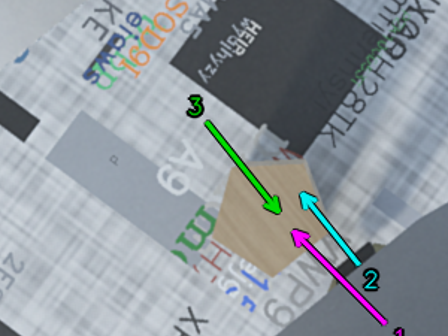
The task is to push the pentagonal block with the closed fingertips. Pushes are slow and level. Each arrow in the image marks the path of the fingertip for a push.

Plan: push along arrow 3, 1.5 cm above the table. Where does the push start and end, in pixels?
From [207, 122] to [277, 211]

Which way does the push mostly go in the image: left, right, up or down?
down

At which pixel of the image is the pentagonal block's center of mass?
[274, 207]

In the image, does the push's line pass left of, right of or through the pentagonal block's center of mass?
Through it

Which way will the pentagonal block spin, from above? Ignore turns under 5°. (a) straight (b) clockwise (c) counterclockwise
a
